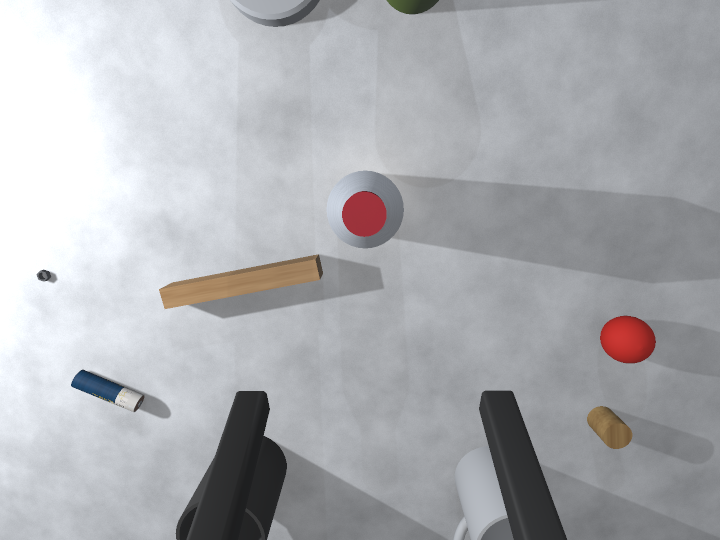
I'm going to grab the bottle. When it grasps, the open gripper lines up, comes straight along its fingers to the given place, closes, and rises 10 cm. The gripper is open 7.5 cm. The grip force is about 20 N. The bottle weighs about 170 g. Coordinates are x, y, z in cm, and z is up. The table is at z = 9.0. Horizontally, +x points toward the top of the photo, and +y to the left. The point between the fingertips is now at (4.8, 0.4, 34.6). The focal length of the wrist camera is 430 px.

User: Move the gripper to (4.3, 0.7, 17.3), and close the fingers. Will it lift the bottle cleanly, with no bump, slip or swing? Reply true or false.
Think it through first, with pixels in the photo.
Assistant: Open fingertips: (318, 290) and (418, 289)
Their height above the table: 8.3 cm
Way in: clear.
Between the pads: nothing. They close 3.8 cm to the side of it.
Answer: false

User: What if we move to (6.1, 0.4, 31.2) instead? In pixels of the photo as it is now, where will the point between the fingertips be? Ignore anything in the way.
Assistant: (373, 331)

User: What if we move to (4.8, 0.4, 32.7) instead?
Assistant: (373, 376)
